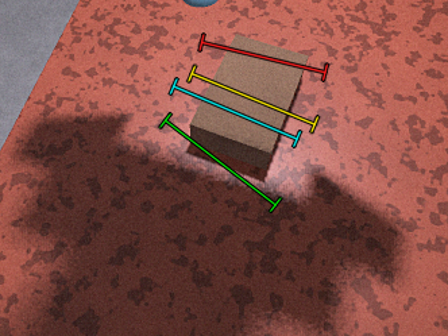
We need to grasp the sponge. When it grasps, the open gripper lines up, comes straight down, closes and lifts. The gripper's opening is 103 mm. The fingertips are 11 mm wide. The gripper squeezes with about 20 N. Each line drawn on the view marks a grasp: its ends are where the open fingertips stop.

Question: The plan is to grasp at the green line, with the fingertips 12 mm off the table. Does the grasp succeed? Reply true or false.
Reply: false
